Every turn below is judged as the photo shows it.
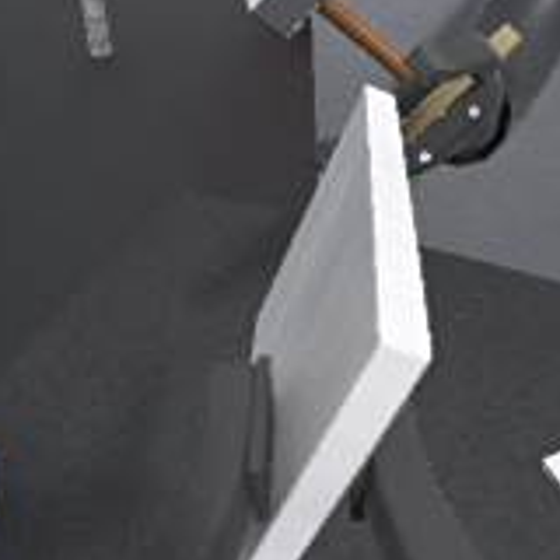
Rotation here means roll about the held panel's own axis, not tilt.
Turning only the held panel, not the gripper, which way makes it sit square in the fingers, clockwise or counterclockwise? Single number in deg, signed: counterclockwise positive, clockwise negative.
24
